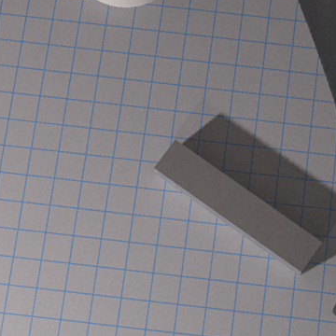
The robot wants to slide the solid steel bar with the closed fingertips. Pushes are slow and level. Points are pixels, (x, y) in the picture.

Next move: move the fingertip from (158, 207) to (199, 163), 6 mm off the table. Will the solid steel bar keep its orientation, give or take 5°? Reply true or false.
false
